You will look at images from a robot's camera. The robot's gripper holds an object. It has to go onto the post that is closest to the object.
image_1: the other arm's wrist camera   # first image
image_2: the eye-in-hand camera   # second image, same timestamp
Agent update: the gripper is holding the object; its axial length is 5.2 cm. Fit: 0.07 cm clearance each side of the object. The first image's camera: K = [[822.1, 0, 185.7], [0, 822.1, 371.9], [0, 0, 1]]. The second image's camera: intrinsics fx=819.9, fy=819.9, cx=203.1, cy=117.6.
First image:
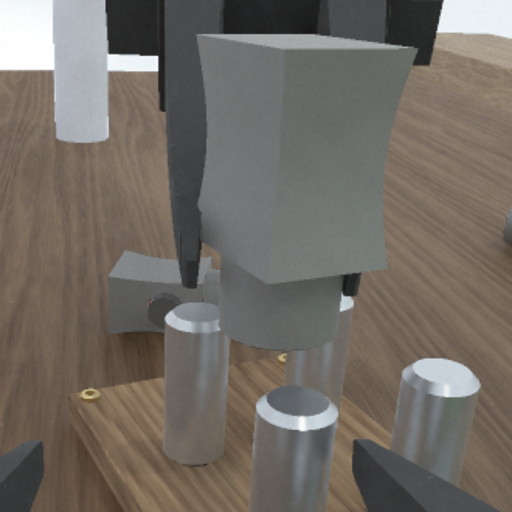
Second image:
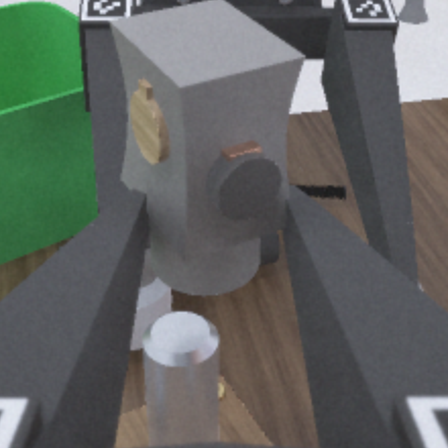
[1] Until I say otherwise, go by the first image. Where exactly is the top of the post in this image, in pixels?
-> [297, 400]

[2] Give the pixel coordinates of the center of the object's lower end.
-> [277, 327]

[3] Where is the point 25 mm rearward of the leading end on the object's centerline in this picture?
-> [287, 199]

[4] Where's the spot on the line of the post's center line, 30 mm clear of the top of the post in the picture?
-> [311, 262]

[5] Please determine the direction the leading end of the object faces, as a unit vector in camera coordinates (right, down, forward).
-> [-0.03, 0.90, 0.43]

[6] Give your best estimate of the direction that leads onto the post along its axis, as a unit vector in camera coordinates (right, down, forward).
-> [-0.03, 0.89, 0.46]

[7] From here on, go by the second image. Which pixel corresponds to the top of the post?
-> [180, 331]

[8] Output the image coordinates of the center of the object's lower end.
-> [205, 259]

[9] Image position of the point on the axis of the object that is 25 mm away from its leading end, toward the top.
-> [204, 161]

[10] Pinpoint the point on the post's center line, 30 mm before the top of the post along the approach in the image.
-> [176, 219]

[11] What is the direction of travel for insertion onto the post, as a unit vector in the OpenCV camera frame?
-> [0.01, 0.88, 0.47]

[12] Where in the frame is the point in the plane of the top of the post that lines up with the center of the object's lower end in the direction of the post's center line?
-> [206, 322]

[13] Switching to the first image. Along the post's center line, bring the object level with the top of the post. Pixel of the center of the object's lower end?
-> [270, 405]

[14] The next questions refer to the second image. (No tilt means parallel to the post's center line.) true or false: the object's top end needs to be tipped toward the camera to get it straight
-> false

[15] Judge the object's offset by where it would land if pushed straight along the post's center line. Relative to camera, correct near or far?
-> Near

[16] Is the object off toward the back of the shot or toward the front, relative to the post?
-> Toward the back

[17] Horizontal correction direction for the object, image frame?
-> left

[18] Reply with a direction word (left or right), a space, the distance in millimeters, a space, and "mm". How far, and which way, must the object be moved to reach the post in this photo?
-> left 6 mm

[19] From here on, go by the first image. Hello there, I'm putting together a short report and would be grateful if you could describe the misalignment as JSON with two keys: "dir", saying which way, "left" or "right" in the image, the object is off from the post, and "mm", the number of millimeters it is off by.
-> {"dir": "left", "mm": 5}

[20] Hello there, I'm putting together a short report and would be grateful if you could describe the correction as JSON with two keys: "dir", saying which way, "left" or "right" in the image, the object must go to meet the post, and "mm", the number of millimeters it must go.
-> {"dir": "right", "mm": 5}
